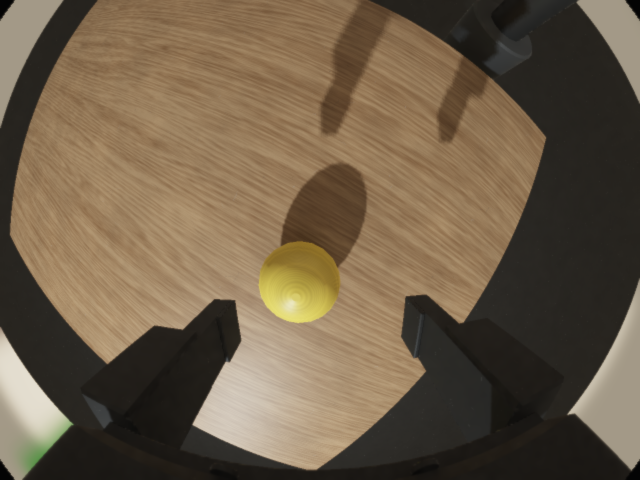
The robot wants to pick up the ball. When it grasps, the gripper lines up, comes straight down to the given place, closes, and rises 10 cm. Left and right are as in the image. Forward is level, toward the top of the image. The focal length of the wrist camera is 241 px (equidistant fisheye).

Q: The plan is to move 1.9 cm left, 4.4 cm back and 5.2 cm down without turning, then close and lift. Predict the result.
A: The fingers miss it, and close on air.

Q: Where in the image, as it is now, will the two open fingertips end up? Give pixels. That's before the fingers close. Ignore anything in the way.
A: (242, 340) and (348, 340)
